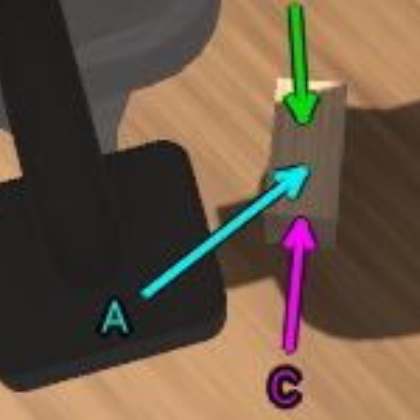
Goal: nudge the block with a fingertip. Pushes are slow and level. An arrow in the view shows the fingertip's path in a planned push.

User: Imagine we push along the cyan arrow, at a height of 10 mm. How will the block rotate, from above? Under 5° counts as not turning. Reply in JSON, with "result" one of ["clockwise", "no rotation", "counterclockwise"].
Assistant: {"result": "counterclockwise"}
